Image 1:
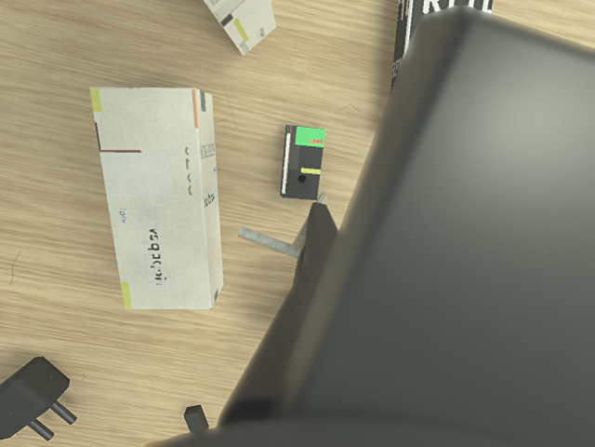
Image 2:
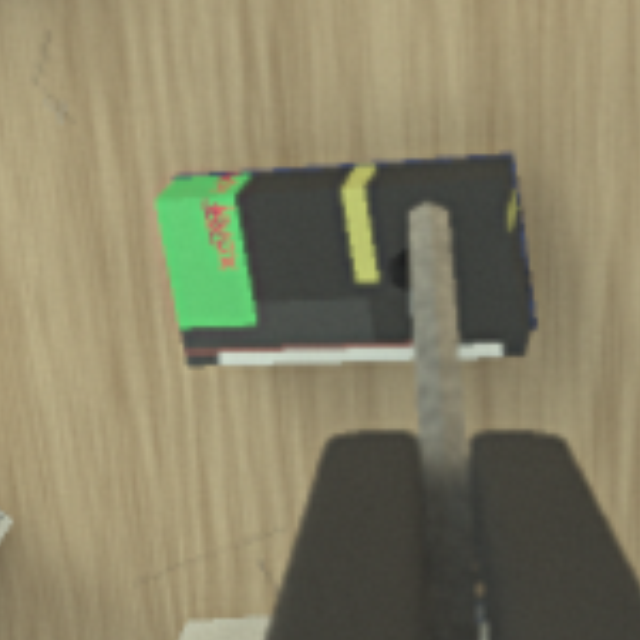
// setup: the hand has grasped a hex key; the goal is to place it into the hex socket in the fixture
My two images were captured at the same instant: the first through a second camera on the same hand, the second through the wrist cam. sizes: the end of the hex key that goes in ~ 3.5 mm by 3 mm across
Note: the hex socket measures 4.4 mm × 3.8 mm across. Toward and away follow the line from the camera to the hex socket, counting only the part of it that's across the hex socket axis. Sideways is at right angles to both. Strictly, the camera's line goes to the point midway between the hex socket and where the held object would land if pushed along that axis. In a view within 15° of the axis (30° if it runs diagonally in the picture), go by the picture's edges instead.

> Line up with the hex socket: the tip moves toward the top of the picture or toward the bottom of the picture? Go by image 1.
Up

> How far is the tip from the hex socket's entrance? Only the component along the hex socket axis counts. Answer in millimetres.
10.9 mm

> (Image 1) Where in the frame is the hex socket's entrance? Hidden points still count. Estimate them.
(302, 179)

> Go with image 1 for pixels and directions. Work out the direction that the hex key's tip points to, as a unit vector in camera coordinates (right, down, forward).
[0.25, -0.40, 0.88]

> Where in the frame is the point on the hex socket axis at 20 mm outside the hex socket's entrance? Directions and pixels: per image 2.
(360, 379)

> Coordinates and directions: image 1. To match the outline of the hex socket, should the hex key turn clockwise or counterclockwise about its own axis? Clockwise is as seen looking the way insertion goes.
Counterclockwise

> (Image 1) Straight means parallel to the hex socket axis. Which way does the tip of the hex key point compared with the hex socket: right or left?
Right

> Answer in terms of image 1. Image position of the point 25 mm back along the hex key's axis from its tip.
(312, 218)

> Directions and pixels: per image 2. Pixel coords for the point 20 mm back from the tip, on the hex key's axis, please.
(439, 403)

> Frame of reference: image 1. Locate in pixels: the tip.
(323, 196)

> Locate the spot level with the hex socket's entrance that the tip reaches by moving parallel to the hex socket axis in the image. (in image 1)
(320, 191)

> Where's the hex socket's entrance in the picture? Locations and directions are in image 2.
(409, 271)

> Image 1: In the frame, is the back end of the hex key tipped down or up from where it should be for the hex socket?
down

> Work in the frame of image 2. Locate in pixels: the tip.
(428, 218)

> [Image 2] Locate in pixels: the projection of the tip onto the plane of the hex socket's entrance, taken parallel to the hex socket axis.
(450, 170)

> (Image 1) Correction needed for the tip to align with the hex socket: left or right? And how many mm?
8.6 mm left

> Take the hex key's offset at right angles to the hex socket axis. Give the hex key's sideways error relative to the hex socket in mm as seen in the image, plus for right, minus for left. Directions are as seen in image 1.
+8.6 mm

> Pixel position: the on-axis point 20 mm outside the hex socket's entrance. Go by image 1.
(306, 186)
